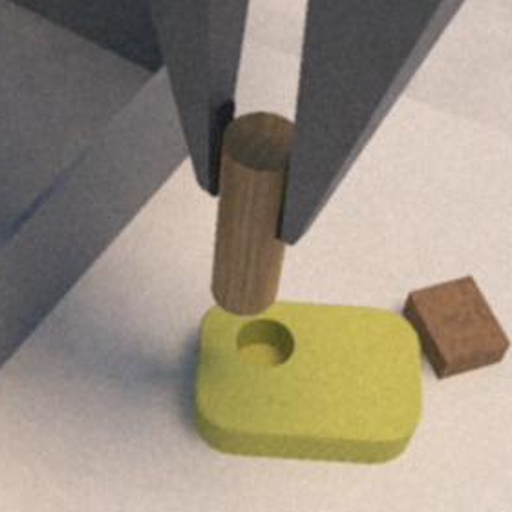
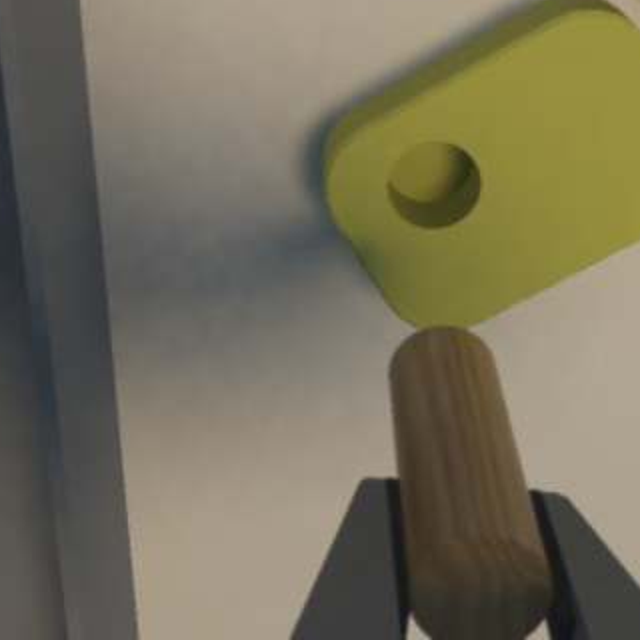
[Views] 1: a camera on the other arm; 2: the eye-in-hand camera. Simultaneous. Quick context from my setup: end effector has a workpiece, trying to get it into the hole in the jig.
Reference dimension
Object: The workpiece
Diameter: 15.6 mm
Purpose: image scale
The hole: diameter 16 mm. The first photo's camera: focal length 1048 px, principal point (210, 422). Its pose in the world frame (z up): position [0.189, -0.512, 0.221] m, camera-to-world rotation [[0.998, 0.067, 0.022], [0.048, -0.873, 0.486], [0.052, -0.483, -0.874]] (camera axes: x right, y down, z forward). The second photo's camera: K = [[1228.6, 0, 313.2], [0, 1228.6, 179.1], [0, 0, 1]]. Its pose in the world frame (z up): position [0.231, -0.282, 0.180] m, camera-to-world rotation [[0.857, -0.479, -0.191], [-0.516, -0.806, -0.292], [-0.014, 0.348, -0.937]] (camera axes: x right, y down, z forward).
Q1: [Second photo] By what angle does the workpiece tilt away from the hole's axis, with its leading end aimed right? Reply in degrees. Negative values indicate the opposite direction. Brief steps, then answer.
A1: Leading end at (442, 373)
30 mm back along its center line: (463, 496)
If it were straight, that would be at (463, 496)
The difference has a component of 0.0 px left
At about 8.27 px/mm, that's 0.0 / 8.27 = 0.0 mm
Its back end leans asin(0.0 / 30) = 0° that way
=> 0
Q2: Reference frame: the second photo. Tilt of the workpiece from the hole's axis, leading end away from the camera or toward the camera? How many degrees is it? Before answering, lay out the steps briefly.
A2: If it were straight, the workpiece would be seen about 30° from end-on
It's seen about 30° from end-on
Its back end leans 30 - 30 = 0°
=> 0°
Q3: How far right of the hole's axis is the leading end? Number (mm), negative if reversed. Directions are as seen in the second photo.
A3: -4.4
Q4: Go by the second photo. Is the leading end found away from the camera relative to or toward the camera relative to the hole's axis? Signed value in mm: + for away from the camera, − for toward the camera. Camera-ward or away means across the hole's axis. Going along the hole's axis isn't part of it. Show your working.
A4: The second photo: leading end at (442, 373), hole at (434, 185)
The first photo: leading end at (244, 288), hole at (265, 342)
Let g be the gap along the axis, d the offset away from the second photo's camera, and s the offset to the right in the second photo
s ≈ -4.4 mm
In the second photo it looks 26.7 mm out along the axis: 0.36 g + 0.93 d + 0.03 s = 26.7
In the first photo it looks 11.5 mm out along the axis: 0.56 g - 0.81 d - 0.17 s = 11.5
Solving: g = 39.1 mm, d = 13.7 mm
=> +13.7
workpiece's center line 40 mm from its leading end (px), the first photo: (260, 169)
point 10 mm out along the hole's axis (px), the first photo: (269, 321)
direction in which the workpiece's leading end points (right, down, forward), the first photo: [-0.05, 0.48, 0.87]
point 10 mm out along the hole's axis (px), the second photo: (439, 207)
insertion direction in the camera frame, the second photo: [0.01, -0.35, 0.94]
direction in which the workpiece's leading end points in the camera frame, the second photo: [0.01, -0.35, 0.94]
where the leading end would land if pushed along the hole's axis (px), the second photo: (423, 262)
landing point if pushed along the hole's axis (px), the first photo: (232, 376)
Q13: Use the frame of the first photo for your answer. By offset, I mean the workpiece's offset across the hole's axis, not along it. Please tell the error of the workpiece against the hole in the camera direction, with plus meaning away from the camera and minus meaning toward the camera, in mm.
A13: -12.2 mm
